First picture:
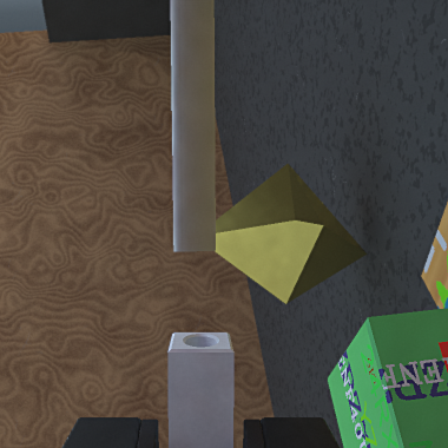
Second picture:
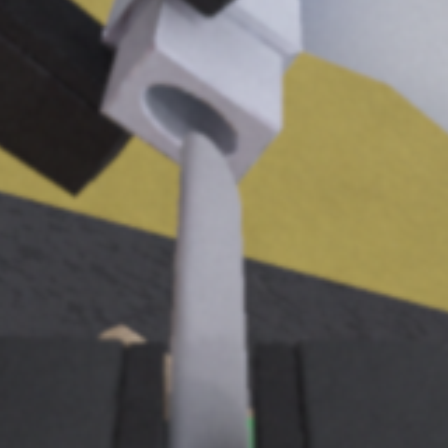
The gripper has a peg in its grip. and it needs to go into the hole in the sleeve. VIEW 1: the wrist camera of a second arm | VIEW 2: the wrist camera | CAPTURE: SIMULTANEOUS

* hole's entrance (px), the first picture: (200, 339)
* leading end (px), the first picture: (195, 251)
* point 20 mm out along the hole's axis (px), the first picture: (200, 187)
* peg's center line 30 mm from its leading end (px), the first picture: (193, 18)
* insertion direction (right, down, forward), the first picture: [0.00, 0.99, 0.14]
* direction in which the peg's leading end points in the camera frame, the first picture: [0.01, 0.99, 0.11]
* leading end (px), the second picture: (210, 180)
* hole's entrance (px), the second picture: (190, 121)
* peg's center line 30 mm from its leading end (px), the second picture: (209, 370)
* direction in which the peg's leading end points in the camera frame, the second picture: [0.03, -0.32, 0.95]
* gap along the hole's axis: 11.7 mm
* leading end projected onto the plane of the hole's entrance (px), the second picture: (215, 128)
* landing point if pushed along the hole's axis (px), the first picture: (195, 337)
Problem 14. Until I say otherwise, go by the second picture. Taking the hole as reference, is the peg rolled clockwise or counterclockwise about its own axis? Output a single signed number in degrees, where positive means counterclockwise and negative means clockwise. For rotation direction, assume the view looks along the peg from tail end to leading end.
-32
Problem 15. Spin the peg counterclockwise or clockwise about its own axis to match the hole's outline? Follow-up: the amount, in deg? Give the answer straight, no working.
counterclockwise, 32 degrees
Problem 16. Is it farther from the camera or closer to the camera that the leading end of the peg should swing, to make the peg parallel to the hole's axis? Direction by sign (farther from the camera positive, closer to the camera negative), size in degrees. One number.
1
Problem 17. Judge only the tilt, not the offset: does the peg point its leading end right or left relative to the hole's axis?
left
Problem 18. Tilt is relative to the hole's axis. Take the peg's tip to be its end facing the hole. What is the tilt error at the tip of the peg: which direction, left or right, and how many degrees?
Left, 2°
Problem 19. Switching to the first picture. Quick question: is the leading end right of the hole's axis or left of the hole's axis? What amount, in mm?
left, 0.7 mm
